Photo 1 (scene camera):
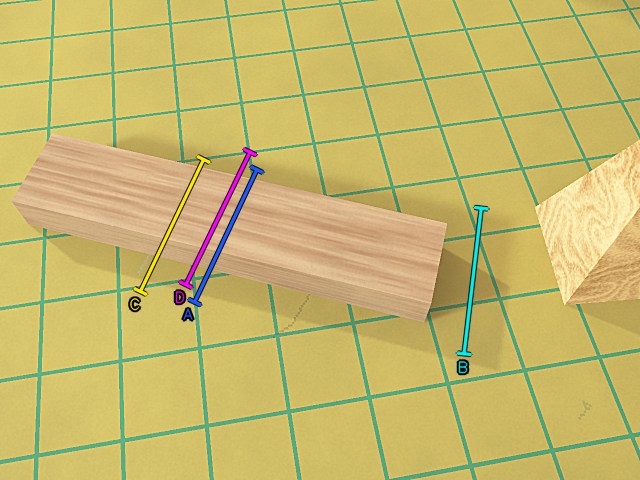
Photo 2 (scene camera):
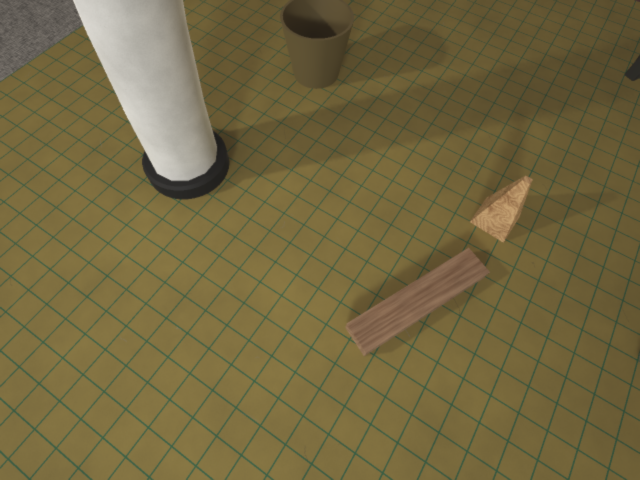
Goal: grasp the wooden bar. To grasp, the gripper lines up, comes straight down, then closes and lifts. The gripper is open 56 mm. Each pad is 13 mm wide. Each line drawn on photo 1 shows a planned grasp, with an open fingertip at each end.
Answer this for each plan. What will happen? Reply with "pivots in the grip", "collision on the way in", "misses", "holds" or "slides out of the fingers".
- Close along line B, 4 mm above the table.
misses
